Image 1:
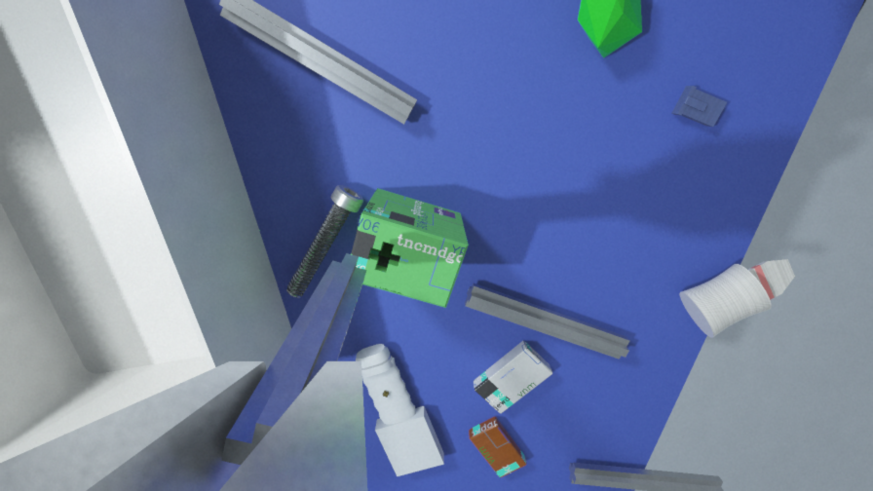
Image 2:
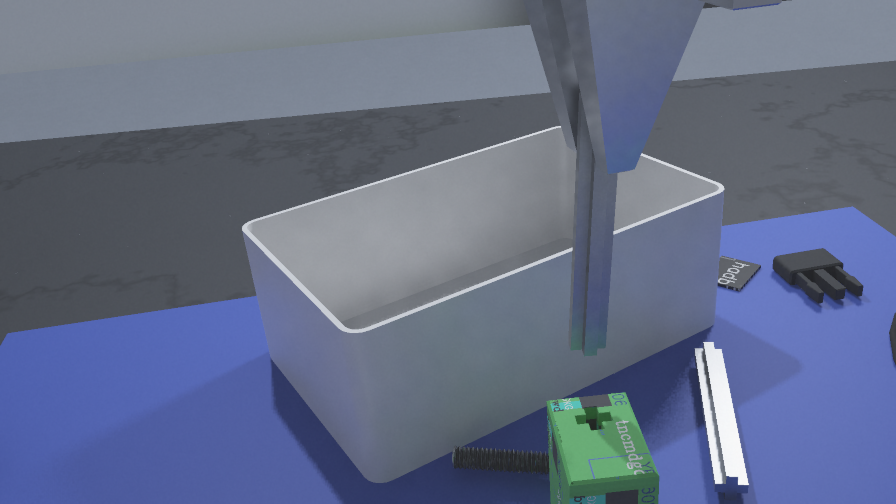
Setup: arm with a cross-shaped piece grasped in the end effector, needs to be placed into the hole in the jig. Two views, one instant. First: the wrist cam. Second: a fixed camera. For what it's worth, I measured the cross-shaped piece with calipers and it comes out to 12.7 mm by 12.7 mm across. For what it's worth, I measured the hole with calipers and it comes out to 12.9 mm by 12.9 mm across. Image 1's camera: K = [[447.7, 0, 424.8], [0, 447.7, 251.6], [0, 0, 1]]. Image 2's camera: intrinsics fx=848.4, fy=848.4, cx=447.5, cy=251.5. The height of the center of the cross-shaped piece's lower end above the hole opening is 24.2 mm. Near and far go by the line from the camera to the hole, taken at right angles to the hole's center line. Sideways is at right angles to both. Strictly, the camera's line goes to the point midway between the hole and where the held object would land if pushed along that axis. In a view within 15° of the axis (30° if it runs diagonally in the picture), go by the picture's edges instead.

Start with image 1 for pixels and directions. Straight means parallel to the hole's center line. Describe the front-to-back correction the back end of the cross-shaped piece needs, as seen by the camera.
Leaning away from the camera
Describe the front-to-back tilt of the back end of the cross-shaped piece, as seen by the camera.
Leaning toward the camera
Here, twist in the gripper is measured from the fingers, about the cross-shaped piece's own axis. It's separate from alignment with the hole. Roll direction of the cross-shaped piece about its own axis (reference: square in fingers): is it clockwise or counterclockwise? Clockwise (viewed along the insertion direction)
clockwise
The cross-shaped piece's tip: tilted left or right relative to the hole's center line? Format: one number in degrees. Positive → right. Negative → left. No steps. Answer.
-0.8
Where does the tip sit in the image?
[348, 271]
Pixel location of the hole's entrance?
[384, 257]
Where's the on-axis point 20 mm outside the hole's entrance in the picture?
[379, 275]
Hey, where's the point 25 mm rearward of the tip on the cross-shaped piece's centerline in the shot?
[336, 296]
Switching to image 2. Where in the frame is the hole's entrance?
[593, 418]
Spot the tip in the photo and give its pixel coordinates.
[586, 345]
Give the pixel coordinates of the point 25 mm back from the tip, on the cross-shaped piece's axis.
[590, 286]
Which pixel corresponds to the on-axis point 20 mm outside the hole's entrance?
[593, 373]
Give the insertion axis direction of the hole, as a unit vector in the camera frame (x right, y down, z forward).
[0.09, 0.88, 0.46]
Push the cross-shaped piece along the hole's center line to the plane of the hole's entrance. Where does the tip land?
[587, 399]
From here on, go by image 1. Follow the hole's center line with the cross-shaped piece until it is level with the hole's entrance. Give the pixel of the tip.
[358, 249]
